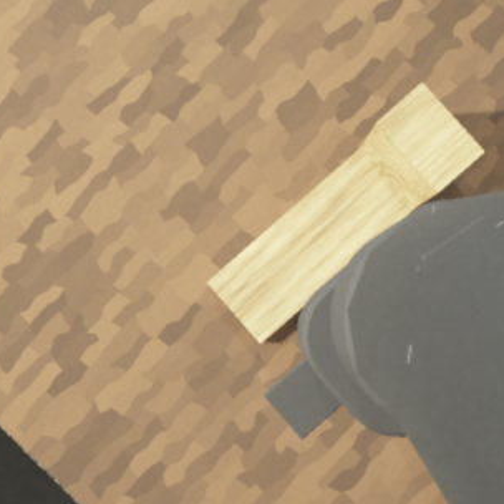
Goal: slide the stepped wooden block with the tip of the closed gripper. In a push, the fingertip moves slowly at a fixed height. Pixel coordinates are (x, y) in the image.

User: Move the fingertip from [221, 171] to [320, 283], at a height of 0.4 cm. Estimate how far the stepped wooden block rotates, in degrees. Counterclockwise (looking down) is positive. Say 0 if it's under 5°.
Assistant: 36
